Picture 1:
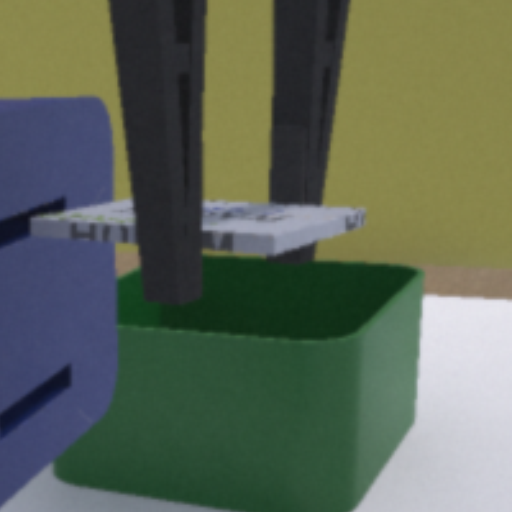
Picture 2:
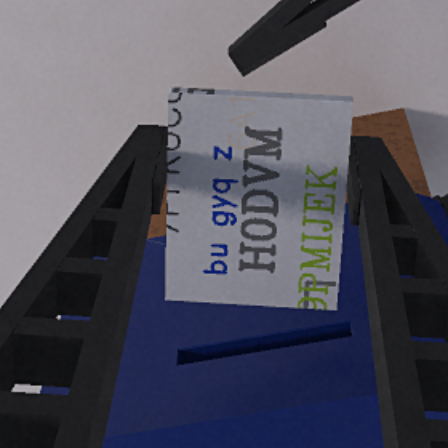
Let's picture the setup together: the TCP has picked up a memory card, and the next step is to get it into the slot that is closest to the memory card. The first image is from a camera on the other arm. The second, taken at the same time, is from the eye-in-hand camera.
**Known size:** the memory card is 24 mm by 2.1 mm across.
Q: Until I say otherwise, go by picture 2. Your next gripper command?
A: Tilt the memory card's back end 14 degrees left and 2 degrees away from the camera, pivoting on its leading end. Move the memory card 1.2 mm away from the camera. Then slide it straight in.
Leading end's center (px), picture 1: [87, 215]
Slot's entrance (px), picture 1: [30, 223]
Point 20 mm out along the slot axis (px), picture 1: [177, 226]
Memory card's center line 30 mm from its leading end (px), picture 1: [306, 229]
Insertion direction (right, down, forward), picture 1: [-0.91, -0.08, 0.40]
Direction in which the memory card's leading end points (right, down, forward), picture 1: [-0.78, -0.15, 0.61]
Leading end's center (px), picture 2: [250, 301]
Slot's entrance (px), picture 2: [263, 342]
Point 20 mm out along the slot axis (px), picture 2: [233, 223]
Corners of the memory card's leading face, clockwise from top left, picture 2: [166, 292], [335, 302], [336, 311], [165, 300]
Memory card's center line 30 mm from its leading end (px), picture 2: [260, 108]
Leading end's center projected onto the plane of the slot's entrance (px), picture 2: [262, 347]
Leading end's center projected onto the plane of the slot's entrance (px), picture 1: [30, 214]
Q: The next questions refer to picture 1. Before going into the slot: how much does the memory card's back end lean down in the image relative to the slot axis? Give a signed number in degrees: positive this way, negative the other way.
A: 2
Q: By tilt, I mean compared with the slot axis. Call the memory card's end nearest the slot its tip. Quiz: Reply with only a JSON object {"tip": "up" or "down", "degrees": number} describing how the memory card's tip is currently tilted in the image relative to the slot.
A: {"tip": "up", "degrees": 2}
